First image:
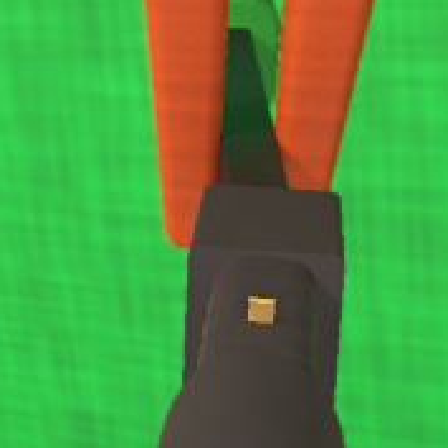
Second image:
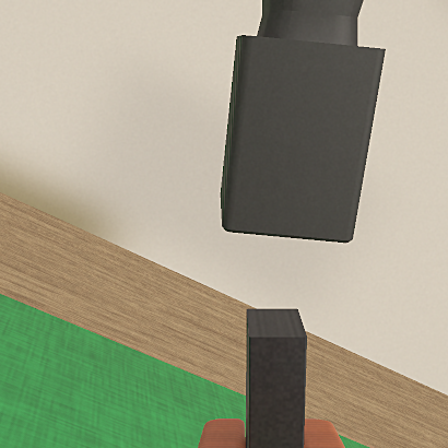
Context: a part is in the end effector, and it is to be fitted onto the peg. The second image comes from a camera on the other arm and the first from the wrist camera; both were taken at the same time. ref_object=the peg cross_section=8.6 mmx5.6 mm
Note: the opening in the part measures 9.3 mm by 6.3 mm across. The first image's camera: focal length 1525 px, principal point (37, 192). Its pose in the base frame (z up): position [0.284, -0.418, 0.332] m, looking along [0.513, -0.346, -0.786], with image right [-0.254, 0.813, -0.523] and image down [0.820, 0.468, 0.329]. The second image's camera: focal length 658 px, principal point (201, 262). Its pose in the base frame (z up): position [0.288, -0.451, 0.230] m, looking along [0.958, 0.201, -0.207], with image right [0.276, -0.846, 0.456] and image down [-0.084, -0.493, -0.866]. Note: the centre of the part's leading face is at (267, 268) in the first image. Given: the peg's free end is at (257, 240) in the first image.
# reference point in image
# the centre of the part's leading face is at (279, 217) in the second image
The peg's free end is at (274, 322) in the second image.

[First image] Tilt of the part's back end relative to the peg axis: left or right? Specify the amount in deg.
5° left
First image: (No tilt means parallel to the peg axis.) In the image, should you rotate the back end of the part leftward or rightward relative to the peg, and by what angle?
Rightward, 5°
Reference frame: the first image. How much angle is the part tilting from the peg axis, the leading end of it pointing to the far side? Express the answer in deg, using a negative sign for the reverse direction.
+5
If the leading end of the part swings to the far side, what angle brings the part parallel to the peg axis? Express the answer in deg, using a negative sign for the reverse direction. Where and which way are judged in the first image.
-5
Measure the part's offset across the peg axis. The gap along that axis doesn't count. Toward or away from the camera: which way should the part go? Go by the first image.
Away from the camera
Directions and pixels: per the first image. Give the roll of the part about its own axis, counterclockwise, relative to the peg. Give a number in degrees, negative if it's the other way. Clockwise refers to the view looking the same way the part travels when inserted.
+1
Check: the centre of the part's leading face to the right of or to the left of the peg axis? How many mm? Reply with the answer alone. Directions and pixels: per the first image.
0.4 mm right
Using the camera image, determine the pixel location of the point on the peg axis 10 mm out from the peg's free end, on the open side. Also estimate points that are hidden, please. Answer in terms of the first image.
(265, 286)
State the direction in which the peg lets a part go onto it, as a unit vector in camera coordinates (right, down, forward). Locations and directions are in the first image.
[0.06, -0.36, 0.93]
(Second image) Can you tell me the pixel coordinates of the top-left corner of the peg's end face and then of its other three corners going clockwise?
(246, 308), (297, 308), (307, 337), (249, 337)
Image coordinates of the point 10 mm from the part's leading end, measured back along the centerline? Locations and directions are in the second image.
(294, 110)
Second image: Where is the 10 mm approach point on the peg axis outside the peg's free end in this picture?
(276, 226)
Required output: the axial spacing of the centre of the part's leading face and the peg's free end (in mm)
11.3
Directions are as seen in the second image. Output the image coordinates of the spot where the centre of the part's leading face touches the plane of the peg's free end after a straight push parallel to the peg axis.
(277, 329)
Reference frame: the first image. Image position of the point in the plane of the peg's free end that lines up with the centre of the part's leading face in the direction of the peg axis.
(257, 217)
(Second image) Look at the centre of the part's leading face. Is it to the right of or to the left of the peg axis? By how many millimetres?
0.3 mm right
